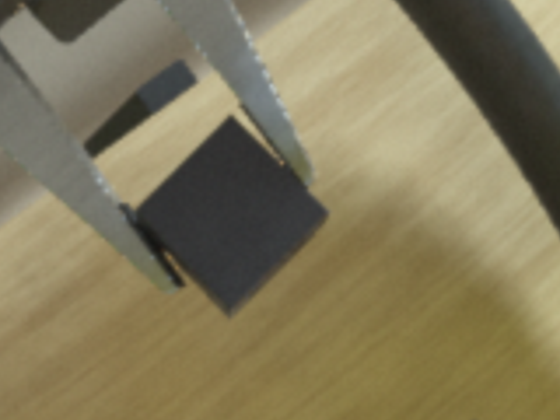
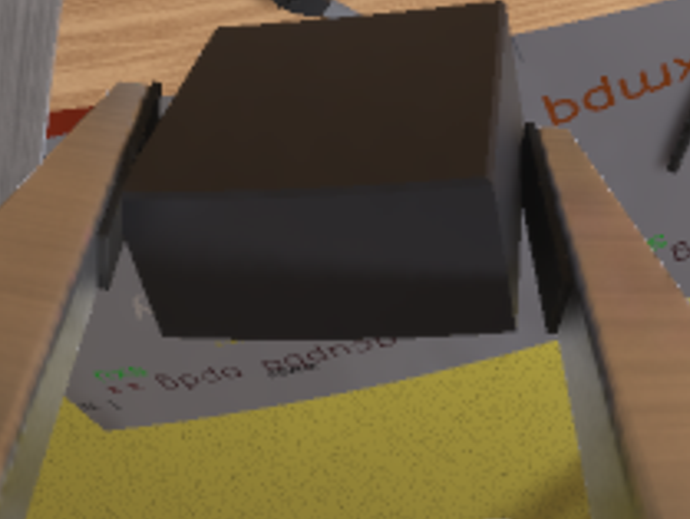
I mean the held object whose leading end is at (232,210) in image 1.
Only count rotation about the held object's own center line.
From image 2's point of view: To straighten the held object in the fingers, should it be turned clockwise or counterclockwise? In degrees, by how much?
9° counterclockwise
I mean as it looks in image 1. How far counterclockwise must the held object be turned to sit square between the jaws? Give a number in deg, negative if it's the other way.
-9
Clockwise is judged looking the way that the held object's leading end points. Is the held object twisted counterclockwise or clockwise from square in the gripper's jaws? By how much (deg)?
9° clockwise
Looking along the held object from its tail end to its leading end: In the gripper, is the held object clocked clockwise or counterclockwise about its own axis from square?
Clockwise
